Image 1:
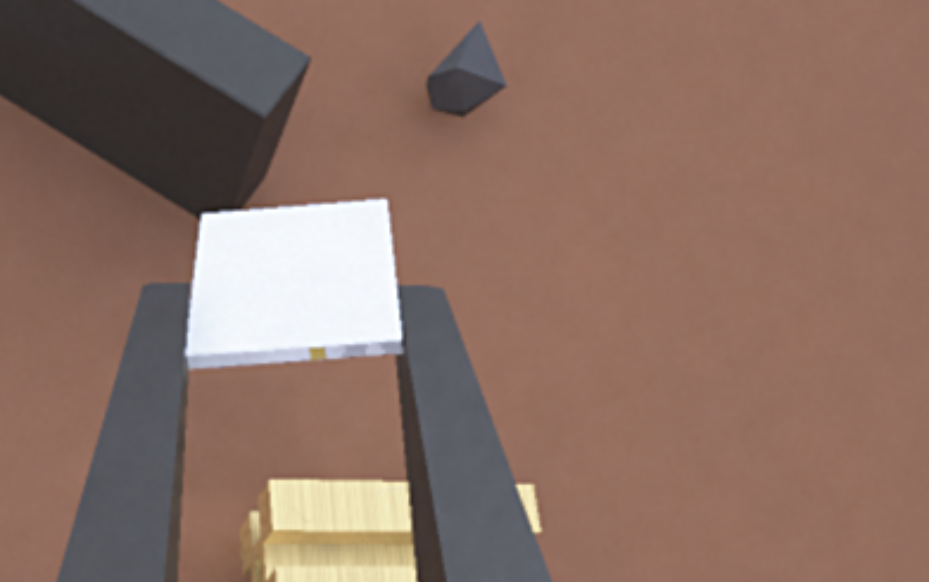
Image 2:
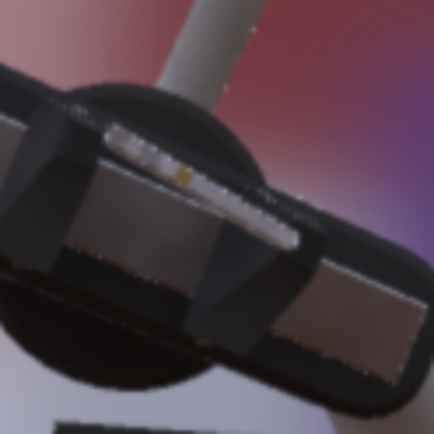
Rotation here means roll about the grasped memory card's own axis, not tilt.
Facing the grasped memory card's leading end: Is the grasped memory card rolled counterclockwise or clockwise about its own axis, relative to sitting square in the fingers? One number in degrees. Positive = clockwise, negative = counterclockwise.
7
